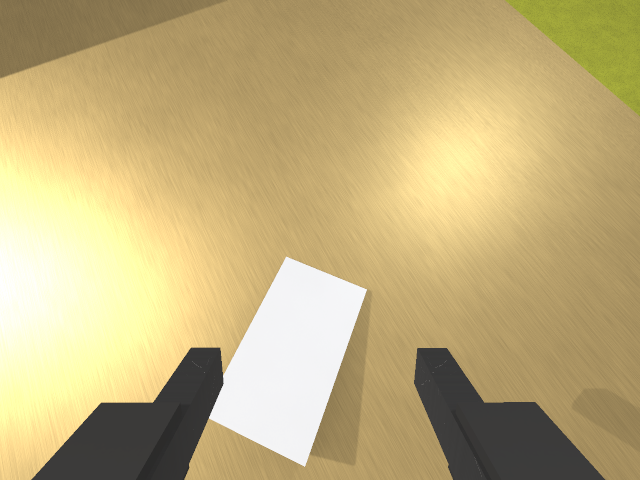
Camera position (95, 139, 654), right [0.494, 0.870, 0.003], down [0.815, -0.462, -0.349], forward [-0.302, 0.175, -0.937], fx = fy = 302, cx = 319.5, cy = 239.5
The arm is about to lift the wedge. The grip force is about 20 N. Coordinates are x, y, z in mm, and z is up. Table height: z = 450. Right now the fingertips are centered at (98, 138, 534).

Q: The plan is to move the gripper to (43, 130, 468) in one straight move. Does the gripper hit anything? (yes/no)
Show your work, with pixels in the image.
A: Path of the gripper's tip: (318, 362) to (265, 283)
Height above the table: 84 mm to 18 mm
Nothing is in the way.
Answer: no
